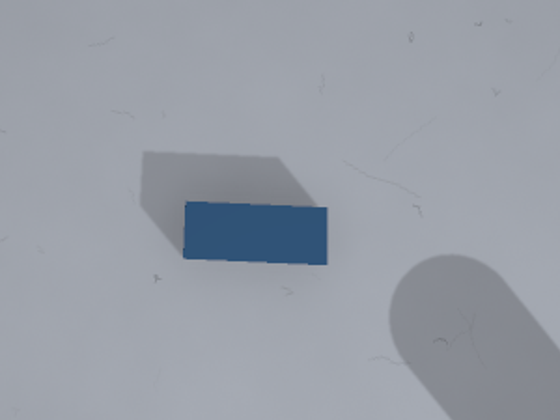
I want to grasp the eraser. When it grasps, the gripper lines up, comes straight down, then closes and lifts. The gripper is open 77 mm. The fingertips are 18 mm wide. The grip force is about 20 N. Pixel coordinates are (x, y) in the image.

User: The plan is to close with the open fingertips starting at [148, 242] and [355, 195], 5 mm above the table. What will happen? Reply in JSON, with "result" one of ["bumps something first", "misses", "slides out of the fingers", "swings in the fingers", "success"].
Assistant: {"result": "success"}
